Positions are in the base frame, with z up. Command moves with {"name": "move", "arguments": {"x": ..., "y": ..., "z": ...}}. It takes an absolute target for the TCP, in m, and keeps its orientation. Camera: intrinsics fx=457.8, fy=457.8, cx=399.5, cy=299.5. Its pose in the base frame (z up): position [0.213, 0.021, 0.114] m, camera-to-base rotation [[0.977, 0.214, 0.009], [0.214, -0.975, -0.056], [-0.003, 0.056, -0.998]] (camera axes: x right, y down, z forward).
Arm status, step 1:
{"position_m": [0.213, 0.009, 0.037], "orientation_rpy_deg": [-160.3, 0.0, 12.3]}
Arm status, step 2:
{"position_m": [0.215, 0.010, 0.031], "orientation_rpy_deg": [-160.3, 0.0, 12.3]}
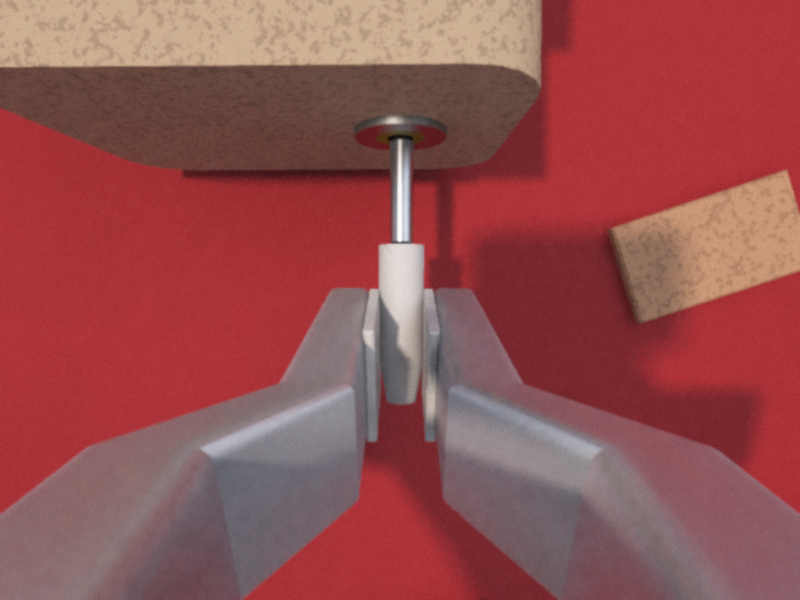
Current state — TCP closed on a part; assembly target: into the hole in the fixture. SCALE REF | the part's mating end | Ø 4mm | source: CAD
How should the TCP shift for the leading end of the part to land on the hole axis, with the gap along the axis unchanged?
{"name": "move", "arguments": {"x": 0.215, "y": 0.010, "z": 0.031}}
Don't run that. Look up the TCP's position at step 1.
[0.213, 0.009, 0.037]
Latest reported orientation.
[-160.3, 0.0, 12.3]
